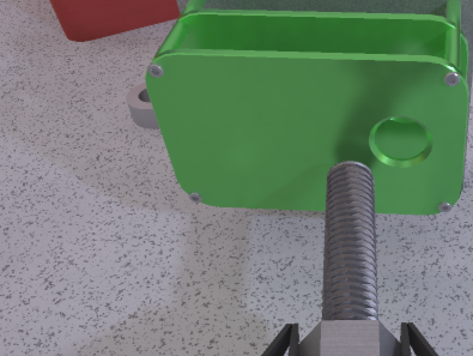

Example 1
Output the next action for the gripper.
Swing the held piece's back end 7 deg left, pivoting on its tip. Shift the held piece 15 mm right and 13 mm to the near side. Then slide it straight in.
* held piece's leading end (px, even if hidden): x=350, y=177
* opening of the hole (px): x=400, y=142
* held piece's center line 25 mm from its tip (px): x=350, y=233
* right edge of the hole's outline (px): x=427, y=146
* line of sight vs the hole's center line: 37 deg
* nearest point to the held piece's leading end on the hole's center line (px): x=399, y=153
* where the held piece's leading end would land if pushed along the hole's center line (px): x=352, y=166
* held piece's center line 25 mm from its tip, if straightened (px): x=340, y=230
